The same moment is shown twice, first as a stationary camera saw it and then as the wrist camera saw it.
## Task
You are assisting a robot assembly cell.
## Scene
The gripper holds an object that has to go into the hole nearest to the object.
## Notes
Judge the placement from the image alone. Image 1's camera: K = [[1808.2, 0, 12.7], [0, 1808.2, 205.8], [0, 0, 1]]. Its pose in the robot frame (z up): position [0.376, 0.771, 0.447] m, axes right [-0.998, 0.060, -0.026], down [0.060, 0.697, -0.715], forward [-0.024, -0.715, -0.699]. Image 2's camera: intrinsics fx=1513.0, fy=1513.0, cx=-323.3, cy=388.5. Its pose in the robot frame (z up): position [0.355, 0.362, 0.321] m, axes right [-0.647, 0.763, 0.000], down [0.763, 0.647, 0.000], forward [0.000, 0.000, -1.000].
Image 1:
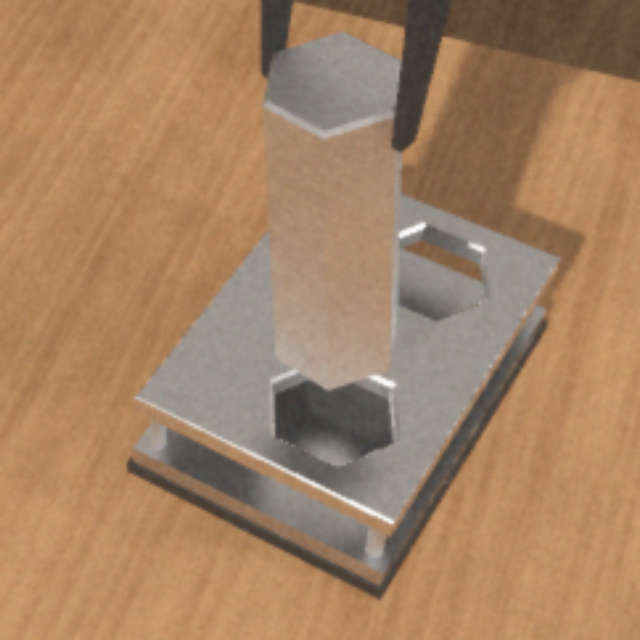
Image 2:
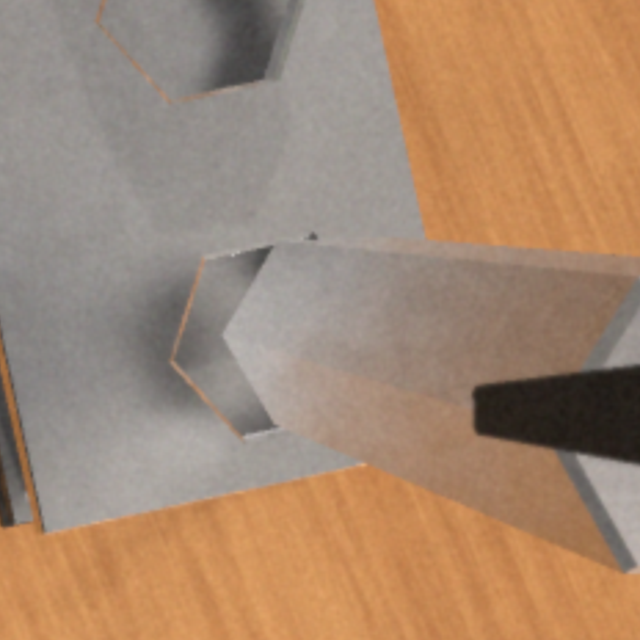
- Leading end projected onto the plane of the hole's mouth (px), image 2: (263, 336)
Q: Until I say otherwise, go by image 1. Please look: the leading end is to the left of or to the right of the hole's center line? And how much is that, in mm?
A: Left, 2.2 mm
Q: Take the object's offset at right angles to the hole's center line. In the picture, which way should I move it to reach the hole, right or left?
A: right
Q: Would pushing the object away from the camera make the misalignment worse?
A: Yes
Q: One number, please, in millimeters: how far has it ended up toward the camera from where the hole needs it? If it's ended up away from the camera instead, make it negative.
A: -1.8 mm
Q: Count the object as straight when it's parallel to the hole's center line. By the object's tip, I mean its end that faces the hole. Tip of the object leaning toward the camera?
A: No
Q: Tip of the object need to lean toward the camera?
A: Yes
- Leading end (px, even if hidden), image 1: (336, 340)
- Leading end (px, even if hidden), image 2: (326, 330)
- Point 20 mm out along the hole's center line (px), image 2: (323, 334)
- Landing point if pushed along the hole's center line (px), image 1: (327, 403)
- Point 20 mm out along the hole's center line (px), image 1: (341, 364)
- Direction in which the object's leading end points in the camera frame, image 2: [0.03, -0.13, 0.99]
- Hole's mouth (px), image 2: (278, 338)
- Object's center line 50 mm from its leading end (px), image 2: (471, 365)
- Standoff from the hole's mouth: 27.8 mm
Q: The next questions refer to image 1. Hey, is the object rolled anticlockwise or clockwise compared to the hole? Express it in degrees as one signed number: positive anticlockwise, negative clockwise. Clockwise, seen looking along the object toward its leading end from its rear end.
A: -10
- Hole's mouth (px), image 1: (334, 409)
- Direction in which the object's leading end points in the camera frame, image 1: [0.14, 0.65, 0.74]
